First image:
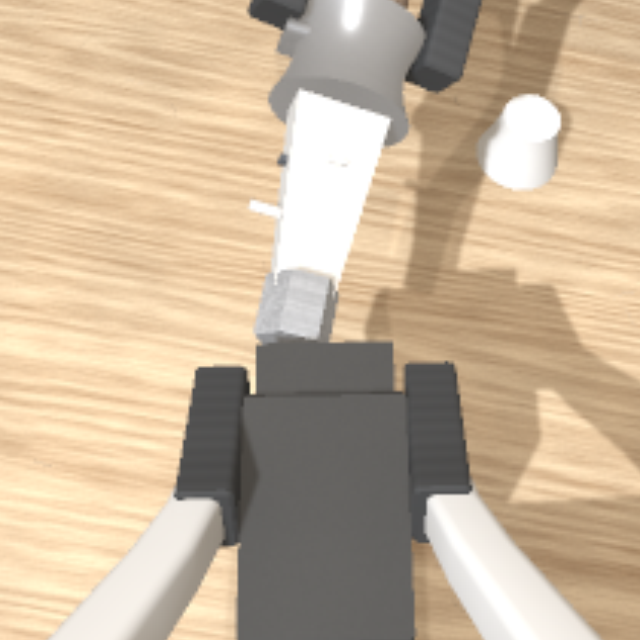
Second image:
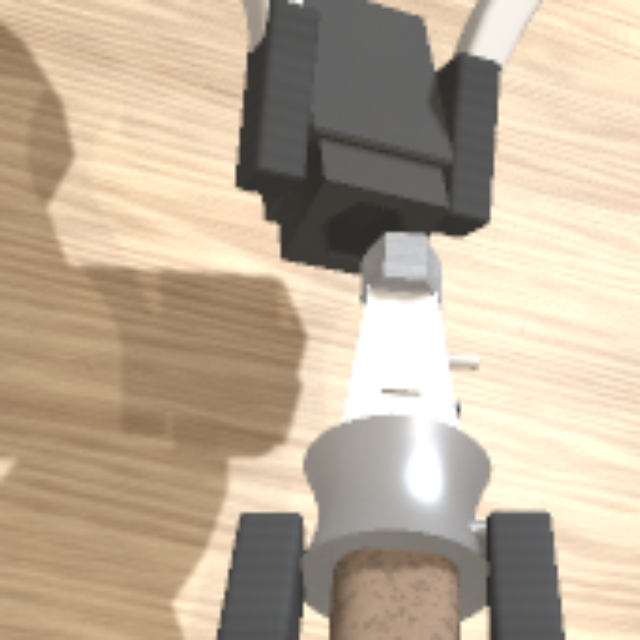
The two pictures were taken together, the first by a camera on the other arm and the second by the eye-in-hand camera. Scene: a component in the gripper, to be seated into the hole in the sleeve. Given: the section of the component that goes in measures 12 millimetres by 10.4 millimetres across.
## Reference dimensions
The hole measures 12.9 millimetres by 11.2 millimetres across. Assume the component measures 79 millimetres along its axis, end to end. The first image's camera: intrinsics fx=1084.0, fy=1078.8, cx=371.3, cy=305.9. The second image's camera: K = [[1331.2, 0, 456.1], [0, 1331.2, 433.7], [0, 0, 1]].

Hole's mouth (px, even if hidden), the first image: (326, 366)
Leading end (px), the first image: (290, 344)
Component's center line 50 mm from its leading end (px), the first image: (347, 74)
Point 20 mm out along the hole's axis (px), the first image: (326, 252)
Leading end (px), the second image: (402, 258)
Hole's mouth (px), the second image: (364, 234)
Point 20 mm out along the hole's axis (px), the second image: (380, 339)
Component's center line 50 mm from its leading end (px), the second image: (396, 519)
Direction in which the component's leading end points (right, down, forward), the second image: [-0.01, -0.74, 0.67]
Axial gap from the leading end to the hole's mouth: 3.7 mm
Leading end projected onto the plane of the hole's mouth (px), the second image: (399, 240)
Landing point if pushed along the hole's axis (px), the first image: (290, 366)
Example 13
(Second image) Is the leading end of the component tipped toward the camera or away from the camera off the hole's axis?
Away
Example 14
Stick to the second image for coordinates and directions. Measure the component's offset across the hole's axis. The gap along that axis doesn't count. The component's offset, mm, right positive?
5.0 mm
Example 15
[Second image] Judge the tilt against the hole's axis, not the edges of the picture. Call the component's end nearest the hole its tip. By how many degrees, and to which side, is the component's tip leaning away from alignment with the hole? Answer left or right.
7 degrees, right
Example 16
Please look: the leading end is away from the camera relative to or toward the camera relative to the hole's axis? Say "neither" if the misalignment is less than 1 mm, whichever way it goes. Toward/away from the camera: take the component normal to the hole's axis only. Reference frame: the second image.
Away
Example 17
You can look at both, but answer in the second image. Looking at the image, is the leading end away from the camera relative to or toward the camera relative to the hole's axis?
Away
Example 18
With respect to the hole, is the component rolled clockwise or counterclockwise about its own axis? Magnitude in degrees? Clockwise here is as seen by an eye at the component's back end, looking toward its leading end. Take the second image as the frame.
Counterclockwise, 18 degrees
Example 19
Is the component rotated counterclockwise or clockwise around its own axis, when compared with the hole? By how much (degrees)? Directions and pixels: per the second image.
Counterclockwise, 18 degrees
